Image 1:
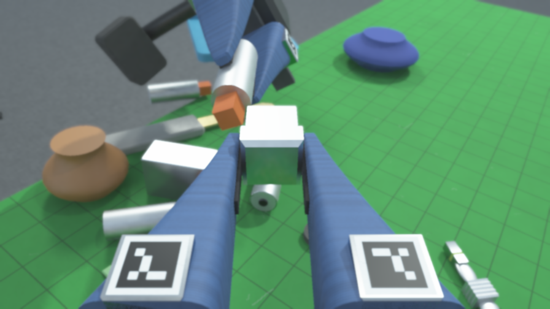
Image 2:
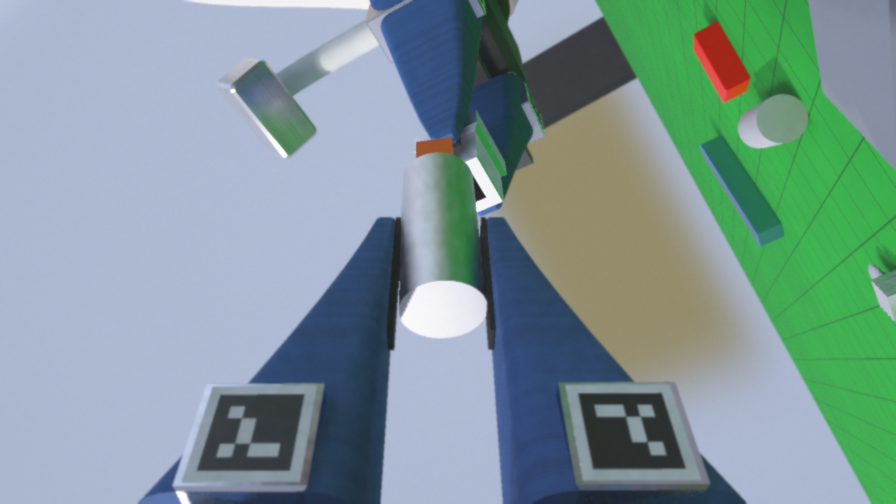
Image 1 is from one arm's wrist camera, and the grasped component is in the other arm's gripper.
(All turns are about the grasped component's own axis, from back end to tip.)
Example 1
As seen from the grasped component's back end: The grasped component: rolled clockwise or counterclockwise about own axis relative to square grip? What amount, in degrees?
Counterclockwise, 7.6°
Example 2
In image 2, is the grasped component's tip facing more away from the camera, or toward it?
Away
